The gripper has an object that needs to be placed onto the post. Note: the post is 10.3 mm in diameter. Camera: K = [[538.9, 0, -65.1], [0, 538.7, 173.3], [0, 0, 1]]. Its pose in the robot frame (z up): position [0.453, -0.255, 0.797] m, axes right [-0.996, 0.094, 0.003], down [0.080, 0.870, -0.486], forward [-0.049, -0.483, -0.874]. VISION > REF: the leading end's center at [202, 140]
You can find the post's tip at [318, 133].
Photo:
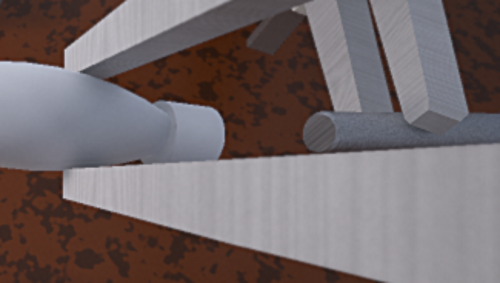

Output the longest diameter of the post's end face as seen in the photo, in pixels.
38 px
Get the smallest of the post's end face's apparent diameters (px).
32 px
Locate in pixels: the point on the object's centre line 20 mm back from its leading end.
[123, 130]
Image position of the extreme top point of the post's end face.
[319, 114]
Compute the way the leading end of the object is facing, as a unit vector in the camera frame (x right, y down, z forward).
[0.98, 0.10, 0.17]
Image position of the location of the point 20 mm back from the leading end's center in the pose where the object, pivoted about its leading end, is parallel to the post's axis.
[123, 140]
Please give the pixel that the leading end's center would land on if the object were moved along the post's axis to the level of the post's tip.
[308, 140]
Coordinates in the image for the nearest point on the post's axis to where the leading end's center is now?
[210, 132]
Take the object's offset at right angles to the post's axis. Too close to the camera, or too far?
Too far.
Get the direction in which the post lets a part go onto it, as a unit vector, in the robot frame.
[-0.99, 0.00, -0.14]
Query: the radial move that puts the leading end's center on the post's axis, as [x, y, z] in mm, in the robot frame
[-0.5, 0.1, 3.3]
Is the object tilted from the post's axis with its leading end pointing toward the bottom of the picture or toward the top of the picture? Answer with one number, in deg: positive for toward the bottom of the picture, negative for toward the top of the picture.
6.3
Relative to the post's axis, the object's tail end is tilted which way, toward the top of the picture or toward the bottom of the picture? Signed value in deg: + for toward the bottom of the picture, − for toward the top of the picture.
-6.3
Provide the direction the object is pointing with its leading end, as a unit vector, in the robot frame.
[-0.98, 0.10, -0.20]
